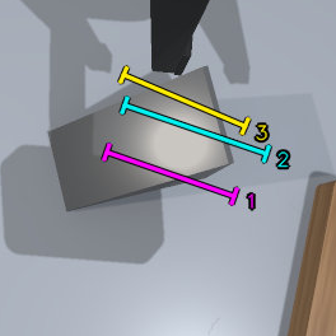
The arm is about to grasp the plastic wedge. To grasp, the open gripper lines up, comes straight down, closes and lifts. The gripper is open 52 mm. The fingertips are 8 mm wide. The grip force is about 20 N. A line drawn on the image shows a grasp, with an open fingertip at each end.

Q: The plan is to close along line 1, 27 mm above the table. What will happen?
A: It slips out of the fingers as they lift.
